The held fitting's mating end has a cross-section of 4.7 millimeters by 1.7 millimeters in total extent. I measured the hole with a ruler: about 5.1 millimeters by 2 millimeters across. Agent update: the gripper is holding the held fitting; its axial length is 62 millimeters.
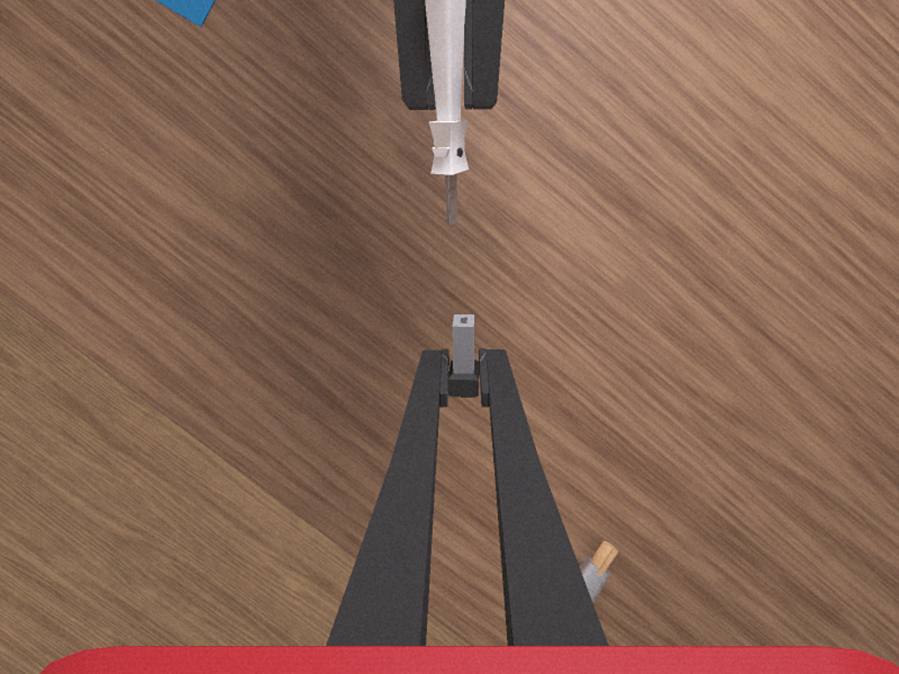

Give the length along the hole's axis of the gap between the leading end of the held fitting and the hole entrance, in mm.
27.6 mm
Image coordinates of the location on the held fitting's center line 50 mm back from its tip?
(446, 22)
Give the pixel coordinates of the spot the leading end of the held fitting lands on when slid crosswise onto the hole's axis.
(463, 228)
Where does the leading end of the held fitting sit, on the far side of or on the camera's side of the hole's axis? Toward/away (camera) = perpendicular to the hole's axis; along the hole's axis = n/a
Far side
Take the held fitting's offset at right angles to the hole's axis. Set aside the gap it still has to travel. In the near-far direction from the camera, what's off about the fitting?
It's too far from the camera.
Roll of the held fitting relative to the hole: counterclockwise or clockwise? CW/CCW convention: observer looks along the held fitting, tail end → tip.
Clockwise
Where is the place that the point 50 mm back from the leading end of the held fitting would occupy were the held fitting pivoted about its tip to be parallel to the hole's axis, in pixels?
(448, 22)
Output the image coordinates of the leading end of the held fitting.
(451, 223)
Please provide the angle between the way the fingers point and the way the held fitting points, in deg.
13°
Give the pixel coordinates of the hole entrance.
(463, 320)
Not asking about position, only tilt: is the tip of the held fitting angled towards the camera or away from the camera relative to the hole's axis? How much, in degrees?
Away, 1°
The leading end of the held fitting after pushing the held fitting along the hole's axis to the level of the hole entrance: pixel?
(453, 312)
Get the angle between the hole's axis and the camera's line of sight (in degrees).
67°
